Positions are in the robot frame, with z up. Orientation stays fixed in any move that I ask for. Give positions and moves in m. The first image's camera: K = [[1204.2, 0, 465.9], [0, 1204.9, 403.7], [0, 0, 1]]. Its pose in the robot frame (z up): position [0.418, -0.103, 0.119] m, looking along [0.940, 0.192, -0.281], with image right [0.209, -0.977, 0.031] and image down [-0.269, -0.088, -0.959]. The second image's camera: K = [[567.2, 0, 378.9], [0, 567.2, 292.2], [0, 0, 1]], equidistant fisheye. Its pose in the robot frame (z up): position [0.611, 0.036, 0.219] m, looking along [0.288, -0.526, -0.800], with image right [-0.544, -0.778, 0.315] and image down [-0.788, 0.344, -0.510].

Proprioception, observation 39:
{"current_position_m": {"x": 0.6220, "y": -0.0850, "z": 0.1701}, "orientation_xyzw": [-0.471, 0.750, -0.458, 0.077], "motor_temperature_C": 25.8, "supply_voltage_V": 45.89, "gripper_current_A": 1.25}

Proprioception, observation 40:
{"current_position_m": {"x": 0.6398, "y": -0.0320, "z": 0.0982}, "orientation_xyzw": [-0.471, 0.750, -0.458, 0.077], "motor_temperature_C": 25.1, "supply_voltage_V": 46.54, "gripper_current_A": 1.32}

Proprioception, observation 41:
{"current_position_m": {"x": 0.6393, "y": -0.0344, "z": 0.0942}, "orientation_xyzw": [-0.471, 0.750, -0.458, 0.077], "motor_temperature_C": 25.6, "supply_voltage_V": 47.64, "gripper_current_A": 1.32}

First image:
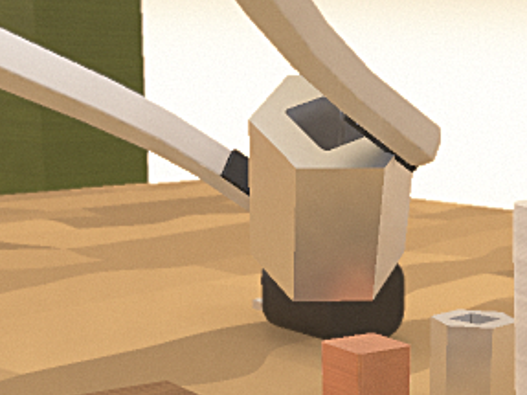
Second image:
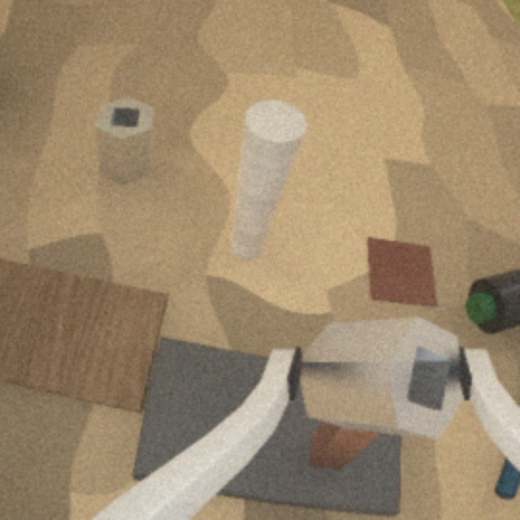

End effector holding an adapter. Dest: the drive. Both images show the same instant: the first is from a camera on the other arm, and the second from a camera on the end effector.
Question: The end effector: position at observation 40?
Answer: {"x": 0.6398, "y": -0.0320, "z": 0.0982}
